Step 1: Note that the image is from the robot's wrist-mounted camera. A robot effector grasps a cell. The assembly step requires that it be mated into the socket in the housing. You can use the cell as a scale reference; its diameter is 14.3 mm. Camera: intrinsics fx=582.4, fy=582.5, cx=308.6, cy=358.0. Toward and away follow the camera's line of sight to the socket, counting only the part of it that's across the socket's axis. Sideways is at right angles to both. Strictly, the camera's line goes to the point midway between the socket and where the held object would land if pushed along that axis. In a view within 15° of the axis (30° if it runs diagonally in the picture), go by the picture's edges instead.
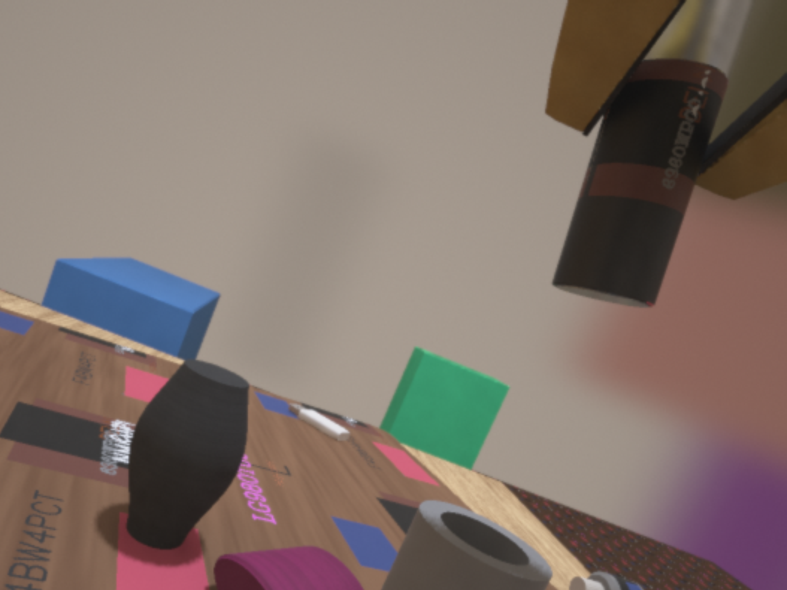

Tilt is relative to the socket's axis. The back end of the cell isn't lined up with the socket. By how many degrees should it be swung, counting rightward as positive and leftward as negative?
+8°
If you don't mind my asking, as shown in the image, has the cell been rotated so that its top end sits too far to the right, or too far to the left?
Its top end sits 8° too far to the left.
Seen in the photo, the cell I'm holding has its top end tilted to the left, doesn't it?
Yes
